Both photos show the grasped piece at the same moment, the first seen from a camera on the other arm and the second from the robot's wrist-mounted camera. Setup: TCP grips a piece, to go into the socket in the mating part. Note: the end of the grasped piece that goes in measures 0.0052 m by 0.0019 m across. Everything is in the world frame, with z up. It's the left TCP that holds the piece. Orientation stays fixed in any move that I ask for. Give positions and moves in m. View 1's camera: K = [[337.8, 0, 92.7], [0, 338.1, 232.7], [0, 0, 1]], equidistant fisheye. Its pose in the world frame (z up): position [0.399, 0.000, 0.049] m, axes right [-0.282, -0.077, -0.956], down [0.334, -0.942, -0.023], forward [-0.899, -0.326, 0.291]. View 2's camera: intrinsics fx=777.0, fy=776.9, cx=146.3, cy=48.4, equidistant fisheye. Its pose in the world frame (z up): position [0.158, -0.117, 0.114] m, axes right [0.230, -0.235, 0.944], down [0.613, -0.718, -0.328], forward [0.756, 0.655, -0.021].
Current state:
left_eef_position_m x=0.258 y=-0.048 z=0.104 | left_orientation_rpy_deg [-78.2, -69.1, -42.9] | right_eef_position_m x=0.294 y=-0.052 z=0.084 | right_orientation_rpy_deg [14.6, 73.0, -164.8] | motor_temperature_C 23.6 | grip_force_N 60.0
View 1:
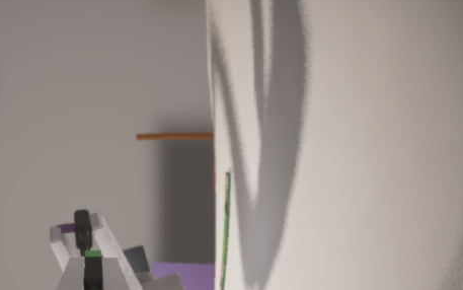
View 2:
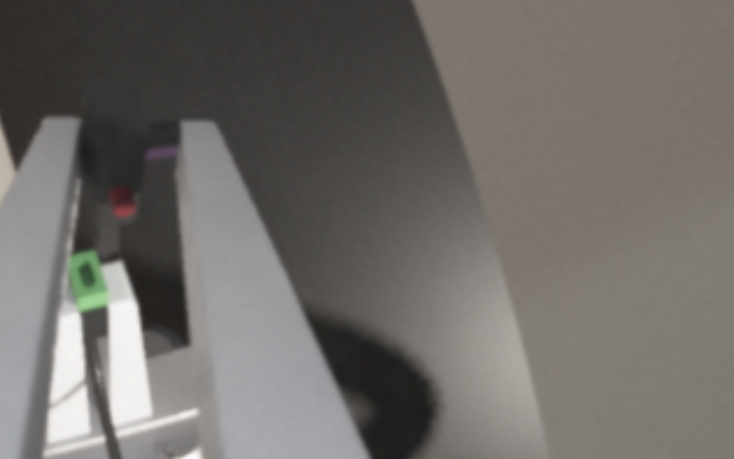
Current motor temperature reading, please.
23.6 C
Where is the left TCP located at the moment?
x=0.258 y=-0.048 z=0.104
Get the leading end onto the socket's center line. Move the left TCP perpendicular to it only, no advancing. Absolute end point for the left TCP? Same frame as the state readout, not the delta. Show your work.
Now at x=0.258 y=-0.048 z=0.104
Move by x=-0.001 y=-0.001 z=-0.003
x: 0.258 - 0.001 = 0.257
y: -0.048 - 0.001 = -0.049
z: 0.104 - 0.003 = 0.101
Final answer: x=0.257 y=-0.049 z=0.101
